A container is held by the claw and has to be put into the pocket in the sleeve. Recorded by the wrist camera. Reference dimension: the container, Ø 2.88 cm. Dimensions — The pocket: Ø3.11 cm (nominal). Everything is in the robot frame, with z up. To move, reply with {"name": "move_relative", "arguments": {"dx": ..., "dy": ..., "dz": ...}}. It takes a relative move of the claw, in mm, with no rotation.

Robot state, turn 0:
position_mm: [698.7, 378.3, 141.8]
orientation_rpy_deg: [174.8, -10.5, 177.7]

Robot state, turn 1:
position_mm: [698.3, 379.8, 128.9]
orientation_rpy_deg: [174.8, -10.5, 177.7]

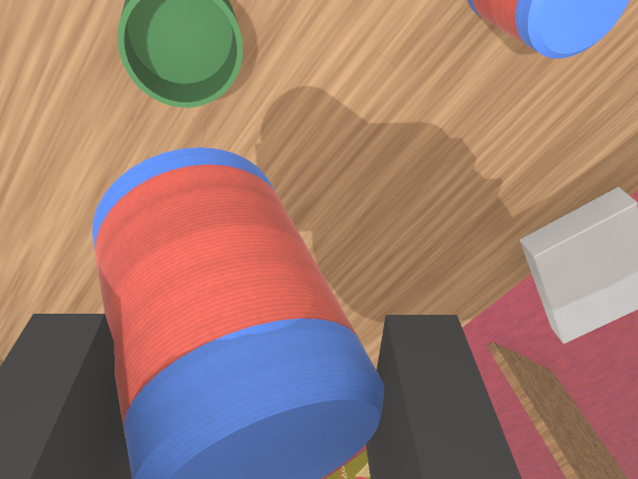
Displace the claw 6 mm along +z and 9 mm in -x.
{"name": "move_relative", "arguments": {"dx": -9.0, "dy": 0.0, "dz": 6.0}}
